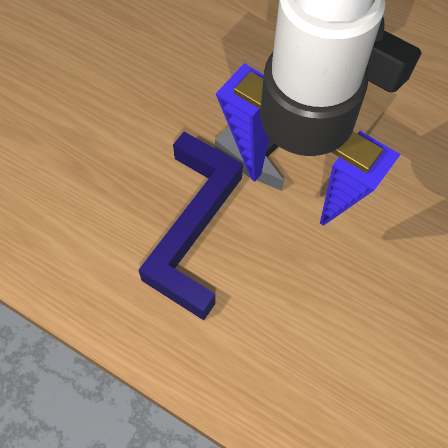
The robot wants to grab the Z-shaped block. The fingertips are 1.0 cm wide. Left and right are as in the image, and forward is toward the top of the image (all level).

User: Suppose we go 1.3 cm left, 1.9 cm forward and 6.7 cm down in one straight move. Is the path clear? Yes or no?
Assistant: Yes
